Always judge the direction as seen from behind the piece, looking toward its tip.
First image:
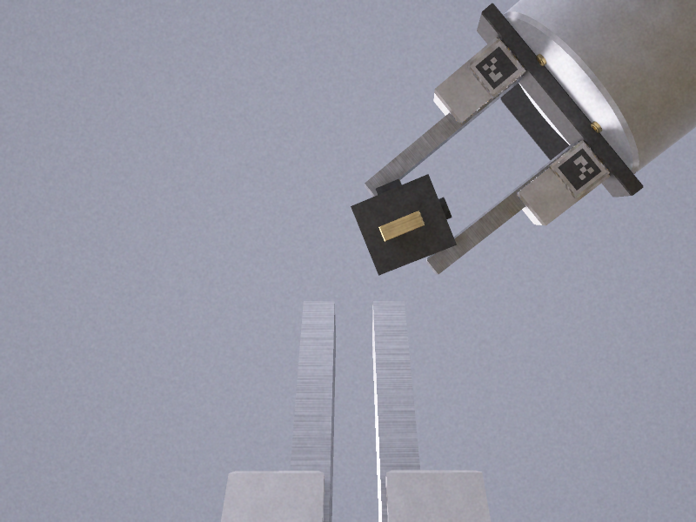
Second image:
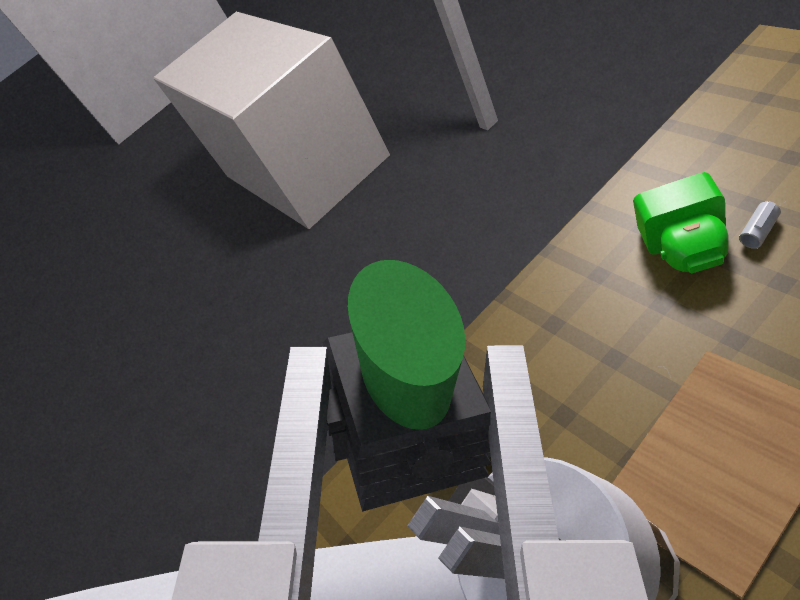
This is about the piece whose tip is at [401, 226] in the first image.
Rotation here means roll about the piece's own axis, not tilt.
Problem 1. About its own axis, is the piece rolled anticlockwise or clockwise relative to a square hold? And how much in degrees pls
Anticlockwise, 17°
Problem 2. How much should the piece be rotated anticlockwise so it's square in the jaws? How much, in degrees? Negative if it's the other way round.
-17
